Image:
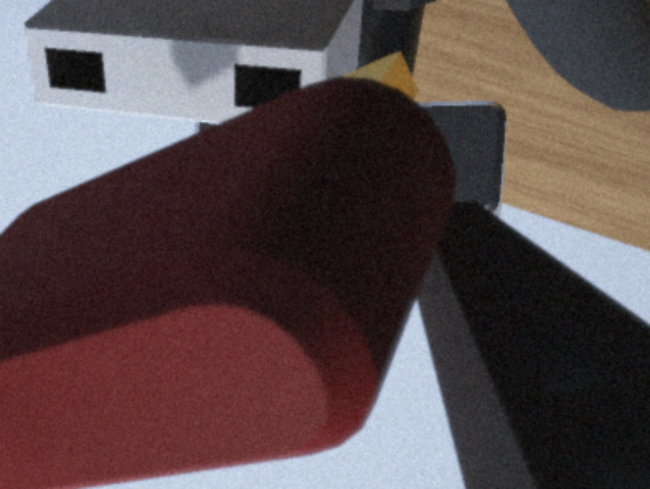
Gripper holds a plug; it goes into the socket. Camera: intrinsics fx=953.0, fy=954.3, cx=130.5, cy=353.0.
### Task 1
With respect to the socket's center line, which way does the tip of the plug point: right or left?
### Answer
Right
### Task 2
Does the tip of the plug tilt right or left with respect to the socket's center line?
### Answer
Right
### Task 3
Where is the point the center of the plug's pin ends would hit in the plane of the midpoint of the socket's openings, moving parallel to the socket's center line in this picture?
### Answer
(294, 93)
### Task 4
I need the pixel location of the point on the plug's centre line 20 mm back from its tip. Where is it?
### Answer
(200, 229)
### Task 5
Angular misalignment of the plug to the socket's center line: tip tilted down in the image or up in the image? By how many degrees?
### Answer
0 degrees
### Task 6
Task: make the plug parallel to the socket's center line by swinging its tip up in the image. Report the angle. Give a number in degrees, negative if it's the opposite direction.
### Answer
0
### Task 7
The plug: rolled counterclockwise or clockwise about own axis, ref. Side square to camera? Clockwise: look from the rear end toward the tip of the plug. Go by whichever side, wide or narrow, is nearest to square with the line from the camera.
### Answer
Clockwise
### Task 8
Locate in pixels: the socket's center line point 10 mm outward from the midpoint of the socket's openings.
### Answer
(133, 120)
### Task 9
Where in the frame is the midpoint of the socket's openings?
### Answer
(167, 79)
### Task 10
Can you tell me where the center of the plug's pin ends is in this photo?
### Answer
(276, 124)
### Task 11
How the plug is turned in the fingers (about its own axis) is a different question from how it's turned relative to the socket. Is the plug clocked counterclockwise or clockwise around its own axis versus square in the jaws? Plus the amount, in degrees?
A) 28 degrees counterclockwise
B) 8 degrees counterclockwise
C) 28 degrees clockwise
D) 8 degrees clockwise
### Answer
A
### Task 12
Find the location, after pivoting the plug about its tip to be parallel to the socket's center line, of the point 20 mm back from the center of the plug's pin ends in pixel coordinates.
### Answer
(212, 232)
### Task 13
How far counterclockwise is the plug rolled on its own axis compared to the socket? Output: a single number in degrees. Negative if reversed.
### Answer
30
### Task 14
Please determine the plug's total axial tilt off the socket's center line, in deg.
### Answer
3
